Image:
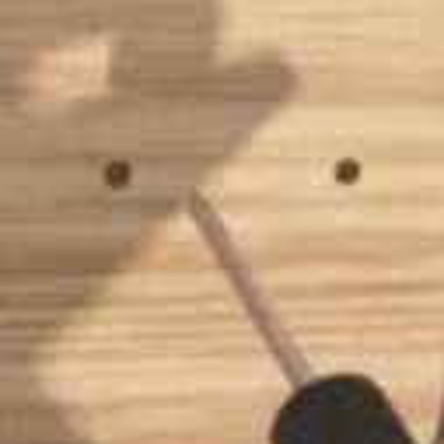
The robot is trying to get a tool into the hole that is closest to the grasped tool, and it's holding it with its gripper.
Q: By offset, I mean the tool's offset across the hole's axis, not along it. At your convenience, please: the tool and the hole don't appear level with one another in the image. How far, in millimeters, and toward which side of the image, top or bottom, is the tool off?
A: Toward the top, 1 mm

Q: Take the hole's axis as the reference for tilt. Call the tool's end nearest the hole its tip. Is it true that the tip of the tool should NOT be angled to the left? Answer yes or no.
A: yes

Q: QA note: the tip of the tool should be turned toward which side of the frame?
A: Right

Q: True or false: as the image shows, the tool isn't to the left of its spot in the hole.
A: True

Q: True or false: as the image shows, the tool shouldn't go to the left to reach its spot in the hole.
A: False

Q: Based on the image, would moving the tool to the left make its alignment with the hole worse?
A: No

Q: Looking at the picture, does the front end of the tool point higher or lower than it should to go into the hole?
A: higher

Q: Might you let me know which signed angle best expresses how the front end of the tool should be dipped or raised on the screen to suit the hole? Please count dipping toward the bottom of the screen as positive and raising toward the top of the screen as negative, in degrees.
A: +18°

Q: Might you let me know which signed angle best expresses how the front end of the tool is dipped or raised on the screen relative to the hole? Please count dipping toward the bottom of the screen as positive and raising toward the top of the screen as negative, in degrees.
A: -18°
